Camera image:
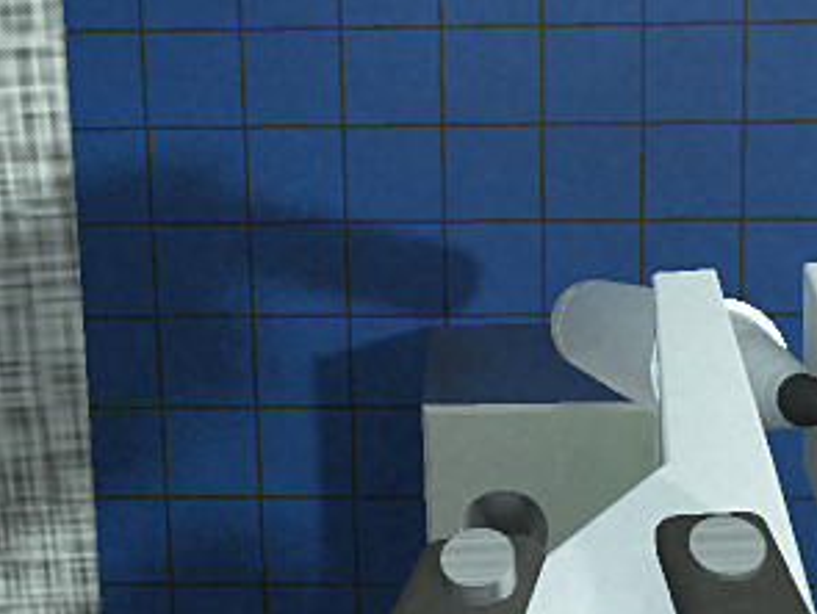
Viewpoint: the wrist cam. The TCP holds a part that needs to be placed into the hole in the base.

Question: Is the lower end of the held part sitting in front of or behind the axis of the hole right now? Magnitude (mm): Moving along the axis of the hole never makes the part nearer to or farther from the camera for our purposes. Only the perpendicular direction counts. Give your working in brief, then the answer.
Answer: Leading end at (593, 324), hole at (504, 531)
Gap along the axis ≈ 2.2 mm
Pushed straight in, it lands at (592, 319)
Its miss has a component of 202.4 px toward the viewer
Scale that way ≈ 5.65 px/mm
Offset = 202.4 / 5.65 = 35.8 mm
Answer: In front, 35.8 mm
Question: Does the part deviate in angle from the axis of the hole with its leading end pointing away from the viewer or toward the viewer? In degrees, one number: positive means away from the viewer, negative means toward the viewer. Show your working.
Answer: Leading end at (593, 324)
50 mm back along its center line: (667, 351)
If it were straight, that would be at (633, 488)
The difference has a component of 121.8 px toward the viewer
At about 7.82 px/mm, that's 121.8 / 7.82 = 15.6 mm
Its rear end leans asin(15.6 / 50) = 18° that way, so its leading end points away from the viewer
Answer: 18
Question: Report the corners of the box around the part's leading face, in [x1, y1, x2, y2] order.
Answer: [556, 286, 631, 364]
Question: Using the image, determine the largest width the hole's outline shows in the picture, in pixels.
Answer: 88 px
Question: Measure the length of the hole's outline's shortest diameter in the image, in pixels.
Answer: 81 px
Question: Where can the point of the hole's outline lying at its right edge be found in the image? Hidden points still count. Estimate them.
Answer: (548, 527)
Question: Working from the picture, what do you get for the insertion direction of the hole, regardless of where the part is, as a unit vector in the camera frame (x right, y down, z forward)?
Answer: [0.04, -0.14, 0.99]
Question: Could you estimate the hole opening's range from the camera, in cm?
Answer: 21.7 cm
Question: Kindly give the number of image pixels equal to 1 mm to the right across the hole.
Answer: 5.9
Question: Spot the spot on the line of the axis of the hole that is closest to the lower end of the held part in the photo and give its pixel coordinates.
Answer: (504, 538)
